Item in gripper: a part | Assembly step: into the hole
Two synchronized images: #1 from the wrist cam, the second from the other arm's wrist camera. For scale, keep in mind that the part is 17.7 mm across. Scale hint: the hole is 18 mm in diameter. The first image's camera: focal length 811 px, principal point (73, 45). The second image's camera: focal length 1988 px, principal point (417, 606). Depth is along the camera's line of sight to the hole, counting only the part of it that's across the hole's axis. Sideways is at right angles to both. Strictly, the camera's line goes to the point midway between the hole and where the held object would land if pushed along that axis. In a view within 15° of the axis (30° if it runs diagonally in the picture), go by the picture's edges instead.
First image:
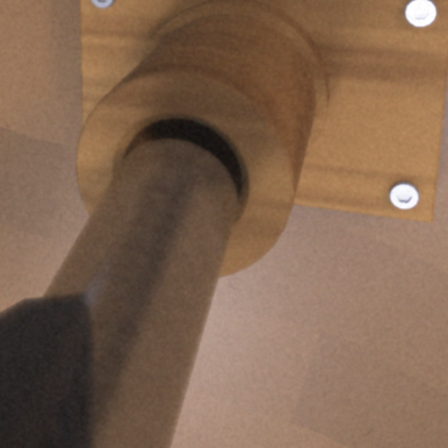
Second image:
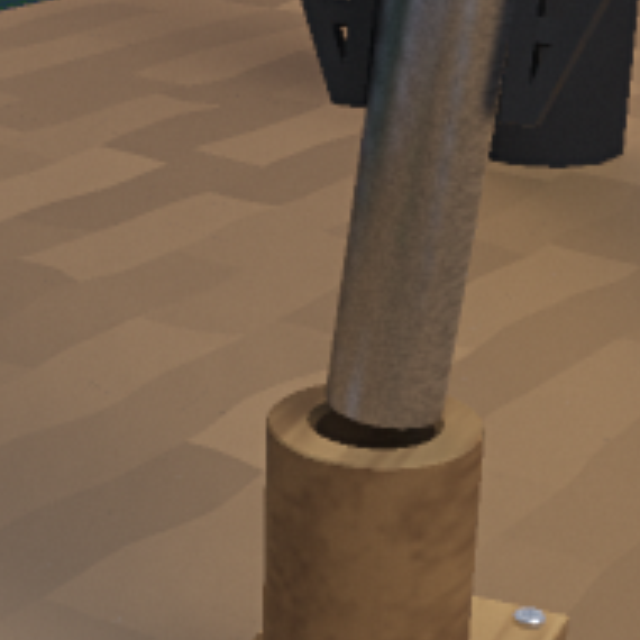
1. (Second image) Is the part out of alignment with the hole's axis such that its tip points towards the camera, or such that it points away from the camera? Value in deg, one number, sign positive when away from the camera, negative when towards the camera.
1
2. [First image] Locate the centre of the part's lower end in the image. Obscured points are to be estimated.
(174, 195)
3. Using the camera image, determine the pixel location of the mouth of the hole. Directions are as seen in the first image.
(178, 179)
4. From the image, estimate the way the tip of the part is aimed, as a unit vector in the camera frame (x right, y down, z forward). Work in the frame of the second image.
[-0.15, 0.86, 0.48]
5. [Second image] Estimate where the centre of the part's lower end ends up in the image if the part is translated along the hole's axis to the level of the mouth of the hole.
(383, 422)
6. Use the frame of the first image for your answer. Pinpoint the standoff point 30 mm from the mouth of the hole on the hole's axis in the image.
(117, 283)
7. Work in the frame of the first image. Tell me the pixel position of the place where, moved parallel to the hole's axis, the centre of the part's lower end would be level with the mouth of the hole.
(179, 186)
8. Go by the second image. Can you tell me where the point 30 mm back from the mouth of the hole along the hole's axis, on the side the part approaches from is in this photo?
(384, 225)
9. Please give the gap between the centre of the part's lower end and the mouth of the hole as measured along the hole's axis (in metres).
0.0031
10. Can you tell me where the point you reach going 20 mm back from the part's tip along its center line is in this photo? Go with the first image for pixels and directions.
(139, 278)
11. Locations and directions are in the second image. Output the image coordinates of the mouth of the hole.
(375, 421)
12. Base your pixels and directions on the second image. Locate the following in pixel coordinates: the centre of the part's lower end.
(384, 402)
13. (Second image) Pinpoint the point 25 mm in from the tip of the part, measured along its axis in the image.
(409, 241)
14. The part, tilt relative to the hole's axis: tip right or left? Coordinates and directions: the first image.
left
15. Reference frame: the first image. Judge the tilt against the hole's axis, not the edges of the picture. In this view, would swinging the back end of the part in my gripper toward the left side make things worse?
No
